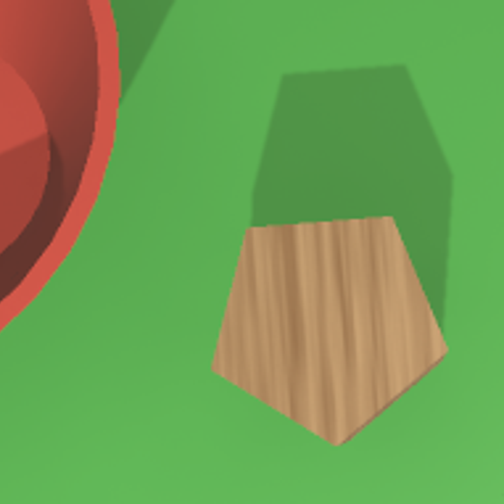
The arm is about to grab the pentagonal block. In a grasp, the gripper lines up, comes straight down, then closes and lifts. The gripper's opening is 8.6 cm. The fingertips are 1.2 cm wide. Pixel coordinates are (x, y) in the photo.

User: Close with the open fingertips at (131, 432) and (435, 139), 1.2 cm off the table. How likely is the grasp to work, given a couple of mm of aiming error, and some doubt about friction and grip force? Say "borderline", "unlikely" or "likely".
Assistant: borderline
